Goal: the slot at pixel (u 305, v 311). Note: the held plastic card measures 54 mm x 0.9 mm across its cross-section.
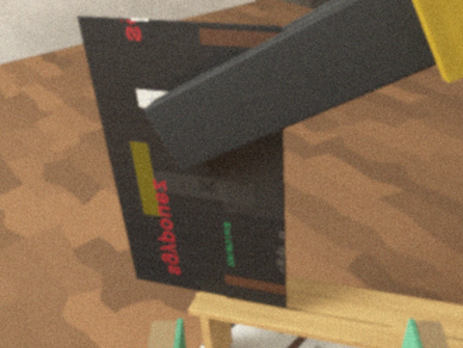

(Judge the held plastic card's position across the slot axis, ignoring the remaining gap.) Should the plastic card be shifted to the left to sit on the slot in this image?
No
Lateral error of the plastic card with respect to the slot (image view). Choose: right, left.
Left
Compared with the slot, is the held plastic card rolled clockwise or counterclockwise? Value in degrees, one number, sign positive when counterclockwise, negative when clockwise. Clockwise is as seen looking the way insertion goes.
-1
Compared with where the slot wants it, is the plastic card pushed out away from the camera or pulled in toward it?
Pushed out
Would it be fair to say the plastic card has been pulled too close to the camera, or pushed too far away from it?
pushed
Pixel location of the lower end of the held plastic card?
(208, 292)
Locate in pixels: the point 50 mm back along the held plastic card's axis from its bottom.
(191, 156)
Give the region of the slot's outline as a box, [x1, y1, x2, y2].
[228, 295, 388, 327]
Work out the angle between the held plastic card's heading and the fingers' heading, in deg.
62 deg
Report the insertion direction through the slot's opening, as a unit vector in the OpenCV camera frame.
[0.06, 0.78, 0.63]
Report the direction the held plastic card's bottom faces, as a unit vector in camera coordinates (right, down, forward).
[0.05, 0.78, 0.62]
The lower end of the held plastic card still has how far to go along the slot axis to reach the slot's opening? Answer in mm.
2 mm
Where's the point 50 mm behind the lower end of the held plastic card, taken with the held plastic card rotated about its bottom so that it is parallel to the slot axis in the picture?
(190, 156)
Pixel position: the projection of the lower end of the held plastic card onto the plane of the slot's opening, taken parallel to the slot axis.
(209, 296)
